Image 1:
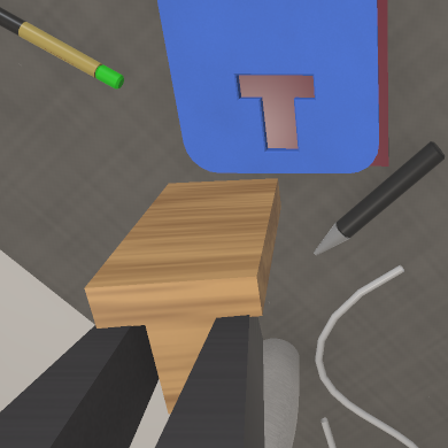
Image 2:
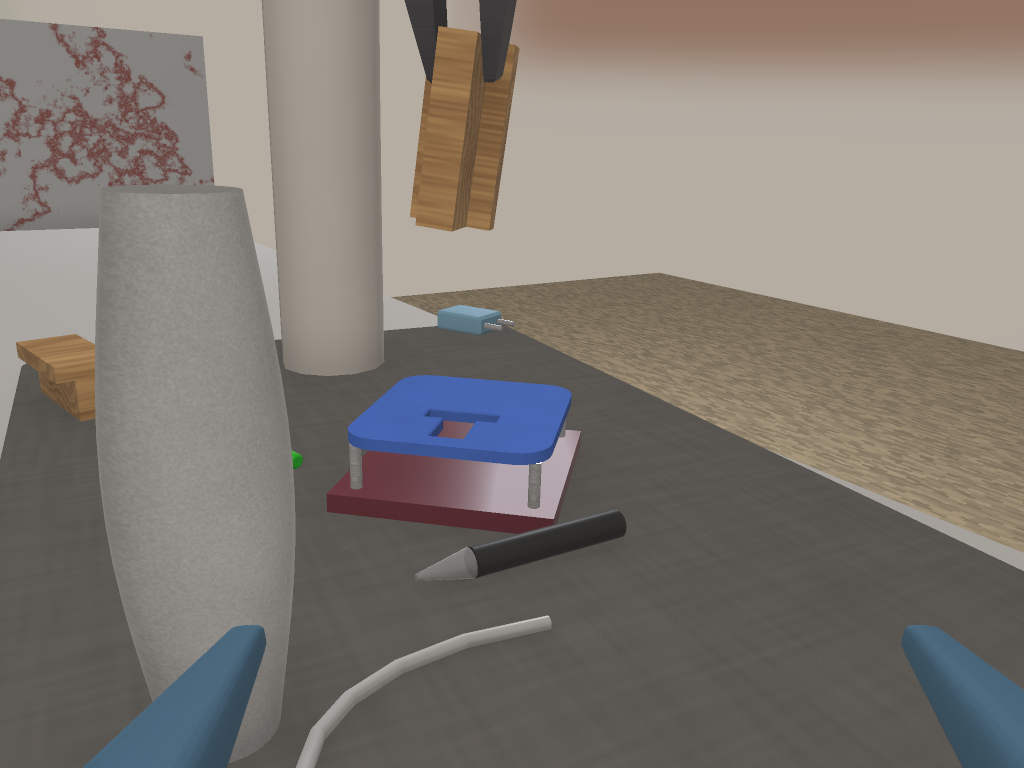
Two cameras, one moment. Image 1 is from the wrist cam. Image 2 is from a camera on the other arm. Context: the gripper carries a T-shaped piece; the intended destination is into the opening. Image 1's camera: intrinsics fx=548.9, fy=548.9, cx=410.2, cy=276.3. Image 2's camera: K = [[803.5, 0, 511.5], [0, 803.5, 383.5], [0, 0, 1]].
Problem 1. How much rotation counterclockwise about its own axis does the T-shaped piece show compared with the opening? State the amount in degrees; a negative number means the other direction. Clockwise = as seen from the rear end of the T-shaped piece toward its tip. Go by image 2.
+1
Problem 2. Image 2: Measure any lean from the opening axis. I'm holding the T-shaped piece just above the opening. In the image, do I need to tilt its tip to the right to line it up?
Yes
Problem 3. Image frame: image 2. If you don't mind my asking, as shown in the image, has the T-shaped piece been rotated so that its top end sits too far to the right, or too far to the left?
Its top end sits 7° too far to the right.
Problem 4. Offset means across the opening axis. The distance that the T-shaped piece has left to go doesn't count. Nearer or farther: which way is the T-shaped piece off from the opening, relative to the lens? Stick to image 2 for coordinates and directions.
Nearer
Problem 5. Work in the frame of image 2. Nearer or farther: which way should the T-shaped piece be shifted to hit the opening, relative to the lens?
Farther
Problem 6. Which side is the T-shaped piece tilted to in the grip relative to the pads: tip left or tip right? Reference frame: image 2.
left
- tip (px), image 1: [231, 229]
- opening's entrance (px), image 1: [278, 114]
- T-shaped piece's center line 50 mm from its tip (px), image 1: [202, 309]
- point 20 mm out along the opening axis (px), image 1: [269, 125]
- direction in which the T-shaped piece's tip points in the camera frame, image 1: [-0.15, -0.45, 0.88]
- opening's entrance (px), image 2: [455, 423]
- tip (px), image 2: [444, 225]
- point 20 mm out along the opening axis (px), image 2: [456, 379]
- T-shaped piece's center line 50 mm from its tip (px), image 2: [462, 86]
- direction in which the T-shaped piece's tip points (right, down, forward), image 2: [-0.15, 0.95, 0.29]
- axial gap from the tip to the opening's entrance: 86 mm
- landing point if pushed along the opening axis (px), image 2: [444, 437]
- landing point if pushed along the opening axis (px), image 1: [281, 153]
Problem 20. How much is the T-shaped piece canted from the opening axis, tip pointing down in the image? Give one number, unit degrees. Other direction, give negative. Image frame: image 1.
+1
